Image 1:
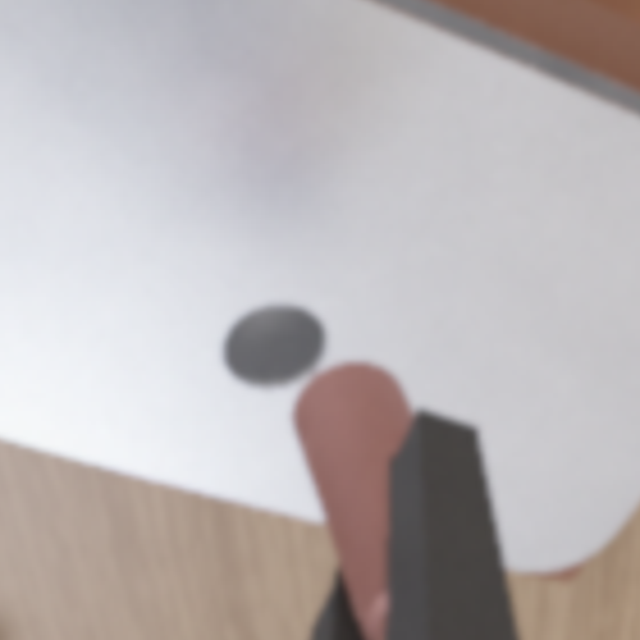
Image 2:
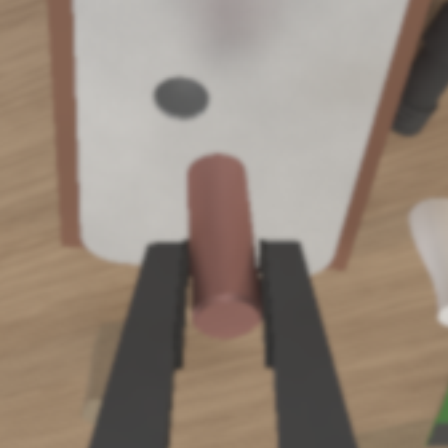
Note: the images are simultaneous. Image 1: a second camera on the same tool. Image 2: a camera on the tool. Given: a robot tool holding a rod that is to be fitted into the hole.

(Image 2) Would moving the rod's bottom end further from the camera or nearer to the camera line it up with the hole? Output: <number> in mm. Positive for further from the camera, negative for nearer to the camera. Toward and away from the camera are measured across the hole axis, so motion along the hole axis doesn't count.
-0.4
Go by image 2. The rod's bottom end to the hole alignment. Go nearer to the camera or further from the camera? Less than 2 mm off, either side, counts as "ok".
ok
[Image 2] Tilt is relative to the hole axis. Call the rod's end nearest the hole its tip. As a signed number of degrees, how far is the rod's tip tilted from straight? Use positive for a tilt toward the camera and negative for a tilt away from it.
-1.6°
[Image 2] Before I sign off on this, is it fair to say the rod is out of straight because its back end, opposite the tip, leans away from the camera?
No
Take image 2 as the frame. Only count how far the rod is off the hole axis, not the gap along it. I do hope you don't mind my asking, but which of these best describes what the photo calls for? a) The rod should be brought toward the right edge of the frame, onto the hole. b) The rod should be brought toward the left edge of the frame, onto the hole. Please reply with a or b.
b
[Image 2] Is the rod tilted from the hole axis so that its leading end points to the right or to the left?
Left
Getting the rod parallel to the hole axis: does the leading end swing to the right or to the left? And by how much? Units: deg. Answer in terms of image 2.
Right, 5.5 degrees
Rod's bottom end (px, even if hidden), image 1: [347, 406]
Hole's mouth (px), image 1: [274, 347]
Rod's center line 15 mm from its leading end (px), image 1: [376, 480]
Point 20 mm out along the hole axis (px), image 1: [301, 444]
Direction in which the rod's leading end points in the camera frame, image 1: [-0.25, -0.45, 0.86]
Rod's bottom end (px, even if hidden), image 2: [216, 172]
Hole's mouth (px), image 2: [181, 99]
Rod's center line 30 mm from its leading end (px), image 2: [224, 278]
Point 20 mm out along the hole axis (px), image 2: [174, 155]
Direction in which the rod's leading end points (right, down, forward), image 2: [-0.07, -0.64, 0.77]
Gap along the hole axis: 24.0 mm
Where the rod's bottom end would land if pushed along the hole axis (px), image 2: [220, 103]
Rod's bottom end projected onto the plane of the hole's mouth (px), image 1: [310, 291]
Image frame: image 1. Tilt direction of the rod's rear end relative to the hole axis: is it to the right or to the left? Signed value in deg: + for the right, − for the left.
2.3
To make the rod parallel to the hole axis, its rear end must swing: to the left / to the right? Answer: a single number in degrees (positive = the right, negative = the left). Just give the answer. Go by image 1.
-2.3
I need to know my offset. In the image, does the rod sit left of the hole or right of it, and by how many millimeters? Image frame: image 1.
Right of it, 6.6 mm
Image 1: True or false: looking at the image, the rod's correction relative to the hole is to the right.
False
